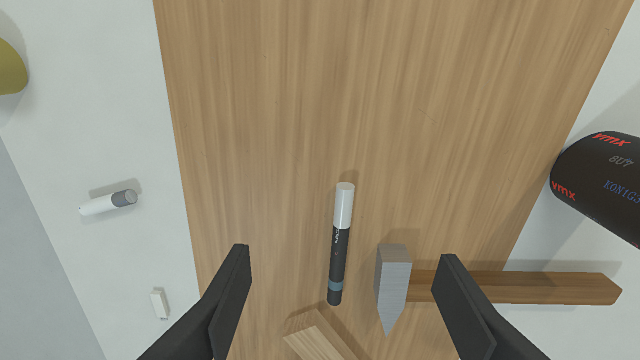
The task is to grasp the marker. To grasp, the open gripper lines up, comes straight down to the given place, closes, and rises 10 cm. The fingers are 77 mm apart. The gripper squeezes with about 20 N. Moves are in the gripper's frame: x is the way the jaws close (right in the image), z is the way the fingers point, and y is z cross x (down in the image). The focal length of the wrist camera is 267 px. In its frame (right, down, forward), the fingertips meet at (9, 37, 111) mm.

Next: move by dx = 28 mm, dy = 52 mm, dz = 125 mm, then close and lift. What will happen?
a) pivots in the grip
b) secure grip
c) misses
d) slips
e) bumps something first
b

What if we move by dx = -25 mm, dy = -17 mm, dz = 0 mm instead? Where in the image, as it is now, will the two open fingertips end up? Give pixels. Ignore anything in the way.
(185, 226) and (381, 235)

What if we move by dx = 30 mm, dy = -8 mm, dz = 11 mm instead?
(322, 233) and (497, 242)
